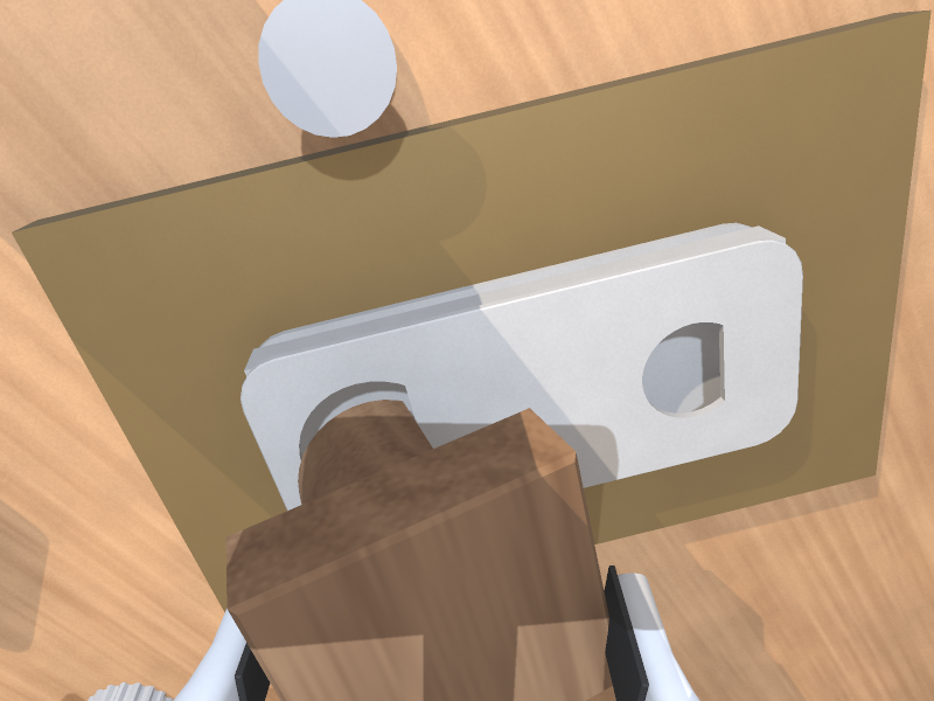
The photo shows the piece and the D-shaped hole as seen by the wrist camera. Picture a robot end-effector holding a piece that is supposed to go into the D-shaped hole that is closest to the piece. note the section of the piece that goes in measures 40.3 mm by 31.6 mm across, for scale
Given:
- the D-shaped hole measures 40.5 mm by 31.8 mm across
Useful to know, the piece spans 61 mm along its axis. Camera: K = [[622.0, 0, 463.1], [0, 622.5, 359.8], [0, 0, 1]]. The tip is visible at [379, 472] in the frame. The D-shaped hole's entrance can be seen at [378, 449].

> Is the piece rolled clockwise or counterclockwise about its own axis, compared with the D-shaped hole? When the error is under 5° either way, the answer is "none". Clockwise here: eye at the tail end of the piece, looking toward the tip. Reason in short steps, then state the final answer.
Across its tip, its midline runs from [319, 497] to [436, 448]
Matched to the D-shaped hole, that would run from [319, 496] to [436, 449]
So it's rolled about 2° counterclockwise
So: none

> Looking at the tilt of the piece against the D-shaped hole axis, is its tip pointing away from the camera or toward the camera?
away

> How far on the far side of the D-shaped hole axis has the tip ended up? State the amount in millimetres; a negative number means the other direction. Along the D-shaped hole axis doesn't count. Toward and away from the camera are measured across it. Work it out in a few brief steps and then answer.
Tip at [379, 472], D-shaped hole at [378, 449]
Gap along the axis ≈ 7.0 mm
Pushed straight in, it lands at [379, 456]
Its miss has a component of 7.1 px away from the camera
Scale that way ≈ 3.16 px/mm
Offset = 7.1 / 3.16 = 2.2 mm
So: 2.2

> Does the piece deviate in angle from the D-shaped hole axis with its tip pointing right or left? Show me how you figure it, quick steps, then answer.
Tip at [379, 472]
50 mm back along its center line: [440, 608]
If it were straight, that would be at [377, 636]
The difference has a component of 62.2 px right
At about 5.47 px/mm, that's 62.2 / 5.47 = 11.4 mm
Its tail end leans asin(11.4 / 50) = 13° that way, so its tip points left
So: left

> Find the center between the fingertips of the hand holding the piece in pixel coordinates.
[445, 590]

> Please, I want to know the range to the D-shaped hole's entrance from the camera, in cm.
16.7 cm

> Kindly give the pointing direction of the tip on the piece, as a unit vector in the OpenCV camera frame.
[-0.34, -0.35, 0.87]

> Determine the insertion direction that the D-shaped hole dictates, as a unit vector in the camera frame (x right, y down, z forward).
[-0.11, -0.44, 0.89]
